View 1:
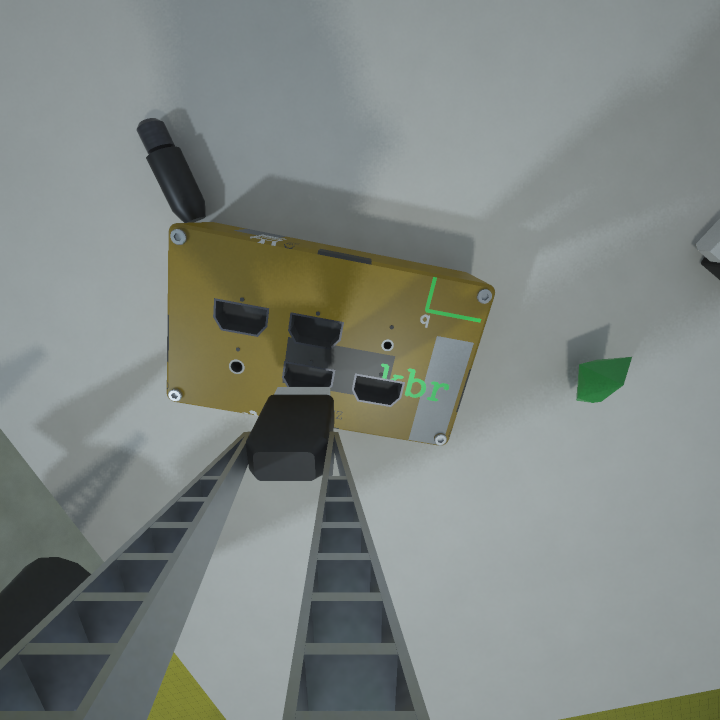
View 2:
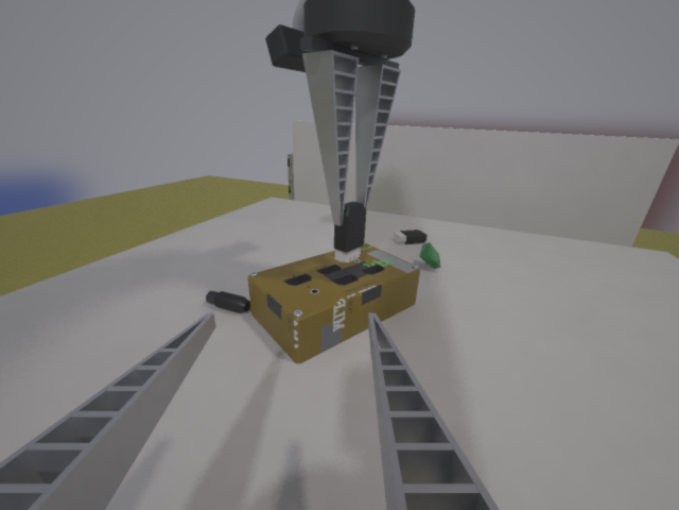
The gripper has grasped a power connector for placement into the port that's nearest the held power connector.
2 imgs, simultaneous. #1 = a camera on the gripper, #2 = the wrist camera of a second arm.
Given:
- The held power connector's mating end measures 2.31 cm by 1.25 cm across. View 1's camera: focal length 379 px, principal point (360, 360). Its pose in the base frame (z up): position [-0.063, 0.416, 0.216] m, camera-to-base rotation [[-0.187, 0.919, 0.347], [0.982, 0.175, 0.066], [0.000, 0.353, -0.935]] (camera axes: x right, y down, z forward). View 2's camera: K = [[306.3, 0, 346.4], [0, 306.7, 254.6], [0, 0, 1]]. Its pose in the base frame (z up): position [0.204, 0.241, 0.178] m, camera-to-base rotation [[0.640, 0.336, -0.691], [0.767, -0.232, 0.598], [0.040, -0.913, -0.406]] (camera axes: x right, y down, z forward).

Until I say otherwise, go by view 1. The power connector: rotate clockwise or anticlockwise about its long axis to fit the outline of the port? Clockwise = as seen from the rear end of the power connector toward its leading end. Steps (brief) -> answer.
Across its leading end, its midline runs from (278, 399) to (330, 399)
Matched to the port, that would run from (279, 395) to (330, 403)
So it's rolled about 11° anticlockwise
So: Clockwise
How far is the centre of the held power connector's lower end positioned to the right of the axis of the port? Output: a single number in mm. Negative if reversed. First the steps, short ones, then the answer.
Leading end at (304, 399), port at (307, 379)
Gap along the axis ≈ 21.9 mm
Pushed straight in, it lands at (310, 379)
Its miss has a component of 3.1 px to the right
Scale that way ≈ 2.02 px/mm
Offset = 3.1 / 2.02 = 1.5 mm
So: +1.5
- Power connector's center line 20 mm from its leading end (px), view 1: (297, 422)
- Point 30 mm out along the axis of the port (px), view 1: (298, 407)
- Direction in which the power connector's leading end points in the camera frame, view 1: [0.00, -0.35, 0.94]
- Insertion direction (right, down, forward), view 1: [0.00, -0.35, 0.94]
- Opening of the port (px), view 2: (346, 279)
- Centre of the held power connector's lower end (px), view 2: (348, 257)
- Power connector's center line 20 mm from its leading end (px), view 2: (349, 236)
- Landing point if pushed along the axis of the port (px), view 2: (347, 279)
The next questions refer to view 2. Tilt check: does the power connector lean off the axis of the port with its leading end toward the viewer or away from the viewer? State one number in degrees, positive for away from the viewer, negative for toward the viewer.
0
